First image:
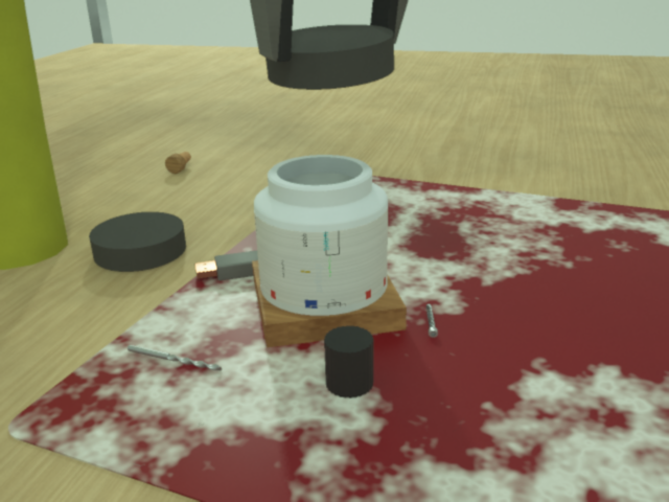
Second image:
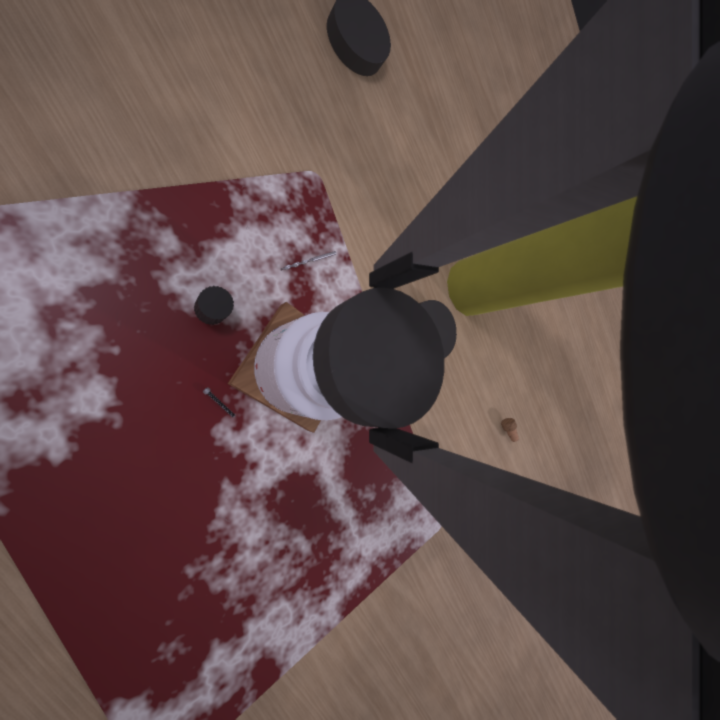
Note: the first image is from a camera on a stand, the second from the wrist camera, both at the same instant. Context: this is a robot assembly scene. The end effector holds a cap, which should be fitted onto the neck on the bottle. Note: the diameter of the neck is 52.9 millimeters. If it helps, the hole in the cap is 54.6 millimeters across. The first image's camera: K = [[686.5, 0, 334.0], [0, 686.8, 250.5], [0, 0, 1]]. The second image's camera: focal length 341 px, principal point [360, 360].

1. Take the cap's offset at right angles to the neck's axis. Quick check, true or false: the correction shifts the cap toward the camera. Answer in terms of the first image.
False
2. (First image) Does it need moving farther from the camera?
Yes.
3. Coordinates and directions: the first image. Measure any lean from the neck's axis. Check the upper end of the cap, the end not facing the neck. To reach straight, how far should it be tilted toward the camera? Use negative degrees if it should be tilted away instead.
-3°
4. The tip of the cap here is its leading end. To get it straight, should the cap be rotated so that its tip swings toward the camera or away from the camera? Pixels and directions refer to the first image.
Toward the camera
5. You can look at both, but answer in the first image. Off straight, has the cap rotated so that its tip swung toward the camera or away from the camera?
Away from the camera
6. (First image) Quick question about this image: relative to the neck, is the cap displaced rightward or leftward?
It's displaced rightward.
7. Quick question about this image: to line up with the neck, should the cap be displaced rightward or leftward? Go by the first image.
It should be displaced leftward.
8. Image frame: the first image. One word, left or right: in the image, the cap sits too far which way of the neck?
right
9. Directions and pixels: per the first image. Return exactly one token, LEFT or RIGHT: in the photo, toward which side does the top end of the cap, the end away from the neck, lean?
LEFT
